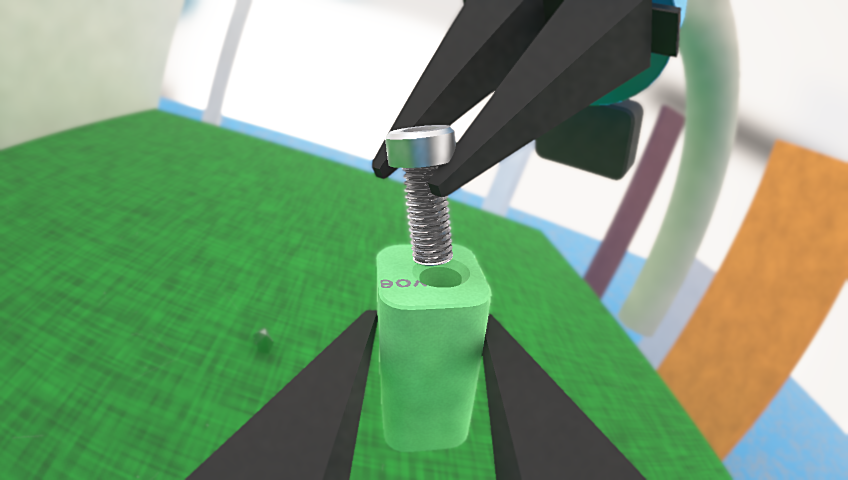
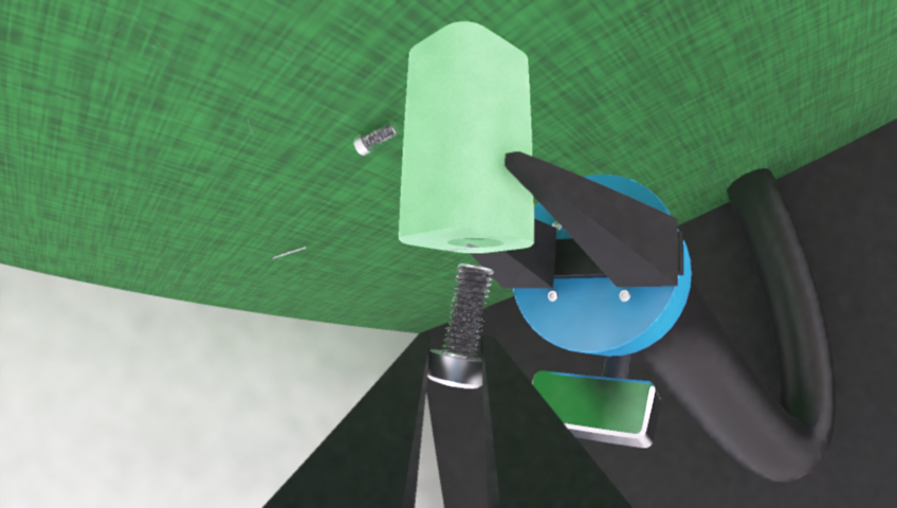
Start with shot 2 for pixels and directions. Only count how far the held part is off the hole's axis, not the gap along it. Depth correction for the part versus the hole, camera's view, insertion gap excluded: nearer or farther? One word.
nearer

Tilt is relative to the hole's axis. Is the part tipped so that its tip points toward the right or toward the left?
Its tip points toward the right.

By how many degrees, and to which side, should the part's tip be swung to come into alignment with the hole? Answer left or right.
10 degrees, left
